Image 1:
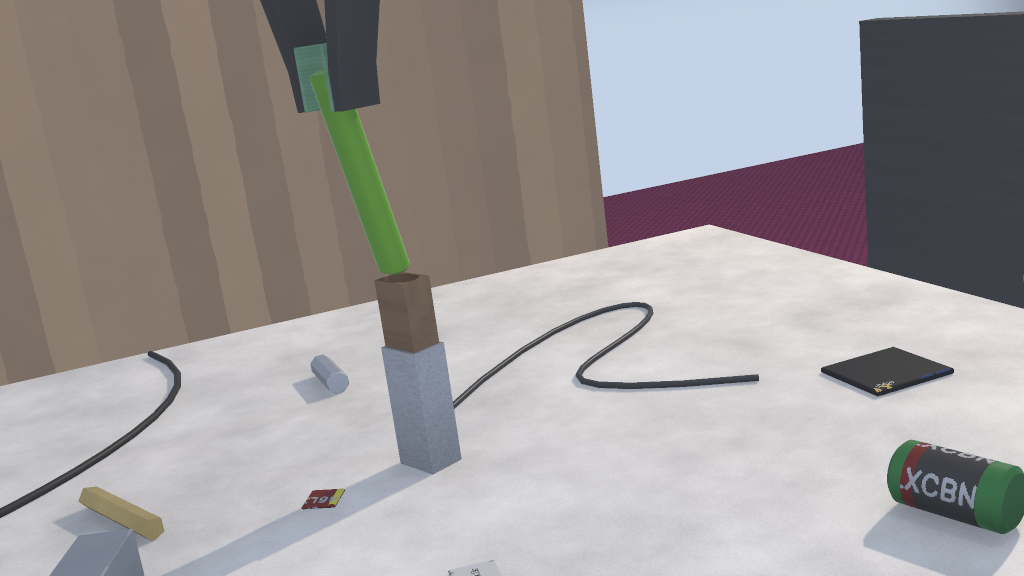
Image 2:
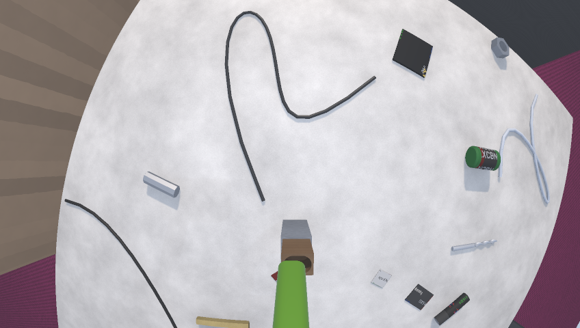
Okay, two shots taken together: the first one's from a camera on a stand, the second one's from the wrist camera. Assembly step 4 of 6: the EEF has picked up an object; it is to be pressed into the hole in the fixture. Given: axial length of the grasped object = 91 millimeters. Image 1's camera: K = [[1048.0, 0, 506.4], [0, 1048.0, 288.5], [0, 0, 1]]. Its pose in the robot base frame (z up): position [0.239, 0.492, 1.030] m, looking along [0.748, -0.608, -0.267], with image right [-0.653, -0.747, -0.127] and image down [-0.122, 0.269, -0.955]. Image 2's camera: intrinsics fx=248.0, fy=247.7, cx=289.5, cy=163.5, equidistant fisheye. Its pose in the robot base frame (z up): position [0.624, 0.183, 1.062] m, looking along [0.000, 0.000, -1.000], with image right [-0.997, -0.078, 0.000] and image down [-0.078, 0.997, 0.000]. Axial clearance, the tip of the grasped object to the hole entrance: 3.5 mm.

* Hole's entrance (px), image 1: (401, 277)
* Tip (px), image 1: (395, 269)
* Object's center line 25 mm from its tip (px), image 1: (376, 218)
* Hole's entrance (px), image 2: (297, 264)
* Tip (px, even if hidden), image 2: (291, 267)
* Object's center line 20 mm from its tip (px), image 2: (291, 288)
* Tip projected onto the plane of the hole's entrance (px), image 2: (291, 264)
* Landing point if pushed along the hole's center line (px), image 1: (396, 277)

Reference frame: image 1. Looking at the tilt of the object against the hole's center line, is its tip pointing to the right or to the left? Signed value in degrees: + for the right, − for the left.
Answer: 10

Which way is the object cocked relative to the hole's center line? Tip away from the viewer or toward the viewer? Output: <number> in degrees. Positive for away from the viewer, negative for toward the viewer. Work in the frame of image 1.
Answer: 7

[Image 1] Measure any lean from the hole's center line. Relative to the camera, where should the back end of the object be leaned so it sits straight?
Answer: Away from the camera

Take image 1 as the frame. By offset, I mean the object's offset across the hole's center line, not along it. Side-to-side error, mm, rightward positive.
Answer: -2 mm

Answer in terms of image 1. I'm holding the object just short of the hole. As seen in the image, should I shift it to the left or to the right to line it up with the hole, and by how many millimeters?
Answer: To the right, 2 mm

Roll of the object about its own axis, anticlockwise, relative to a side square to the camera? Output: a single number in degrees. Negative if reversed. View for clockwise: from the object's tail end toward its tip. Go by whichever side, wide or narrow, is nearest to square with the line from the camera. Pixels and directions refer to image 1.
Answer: 35

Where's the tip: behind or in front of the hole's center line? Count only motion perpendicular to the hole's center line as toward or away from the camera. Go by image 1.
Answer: Behind

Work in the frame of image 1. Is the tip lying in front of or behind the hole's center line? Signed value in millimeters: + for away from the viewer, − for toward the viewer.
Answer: 3

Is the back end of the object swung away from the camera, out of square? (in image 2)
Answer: Yes

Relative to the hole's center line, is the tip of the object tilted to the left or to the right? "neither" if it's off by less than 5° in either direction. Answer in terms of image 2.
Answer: neither
